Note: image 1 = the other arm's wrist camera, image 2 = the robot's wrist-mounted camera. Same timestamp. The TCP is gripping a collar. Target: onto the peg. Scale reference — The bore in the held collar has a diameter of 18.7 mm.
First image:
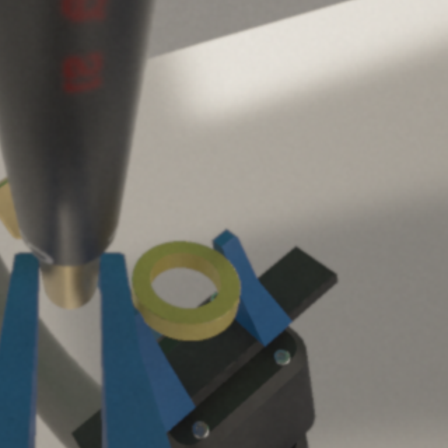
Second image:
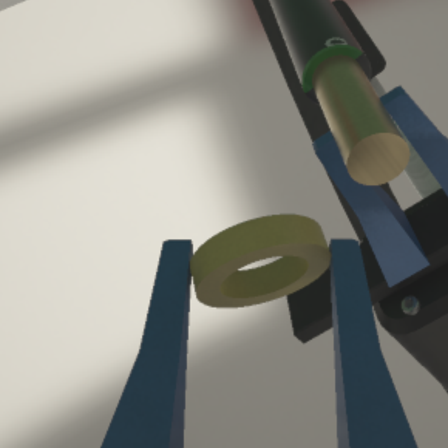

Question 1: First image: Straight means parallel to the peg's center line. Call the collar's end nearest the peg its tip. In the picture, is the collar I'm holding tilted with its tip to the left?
Yes
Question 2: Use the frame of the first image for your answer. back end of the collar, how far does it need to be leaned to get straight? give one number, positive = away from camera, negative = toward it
+19°
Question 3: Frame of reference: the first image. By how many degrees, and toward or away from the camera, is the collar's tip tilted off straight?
19 degrees, away from the camera.
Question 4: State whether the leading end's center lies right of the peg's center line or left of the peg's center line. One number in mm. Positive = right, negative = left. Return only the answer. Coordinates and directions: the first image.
+28.4
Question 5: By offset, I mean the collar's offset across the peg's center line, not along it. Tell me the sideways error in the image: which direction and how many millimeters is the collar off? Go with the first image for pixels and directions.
Right, 28.4 mm
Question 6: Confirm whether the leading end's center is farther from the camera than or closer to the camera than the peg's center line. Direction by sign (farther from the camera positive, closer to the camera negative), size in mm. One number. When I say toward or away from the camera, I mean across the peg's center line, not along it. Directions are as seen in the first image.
+12.7
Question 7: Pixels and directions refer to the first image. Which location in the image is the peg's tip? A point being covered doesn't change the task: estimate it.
[70, 282]
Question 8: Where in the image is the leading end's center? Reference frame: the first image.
[185, 278]
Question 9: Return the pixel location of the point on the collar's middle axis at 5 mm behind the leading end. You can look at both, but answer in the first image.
[184, 290]
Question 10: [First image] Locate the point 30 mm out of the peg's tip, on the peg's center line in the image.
[71, 313]
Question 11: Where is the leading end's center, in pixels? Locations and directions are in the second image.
[256, 249]
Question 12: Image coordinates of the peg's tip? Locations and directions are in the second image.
[378, 159]
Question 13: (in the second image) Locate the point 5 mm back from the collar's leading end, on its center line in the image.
[263, 271]
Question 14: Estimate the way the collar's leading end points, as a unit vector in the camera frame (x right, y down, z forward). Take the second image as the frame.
[-0.27, -0.77, 0.58]
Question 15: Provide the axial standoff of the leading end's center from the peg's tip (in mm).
7.2
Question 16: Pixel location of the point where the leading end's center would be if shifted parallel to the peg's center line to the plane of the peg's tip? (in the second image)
[253, 226]
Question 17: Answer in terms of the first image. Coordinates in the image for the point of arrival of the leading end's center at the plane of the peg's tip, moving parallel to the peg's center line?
[190, 269]
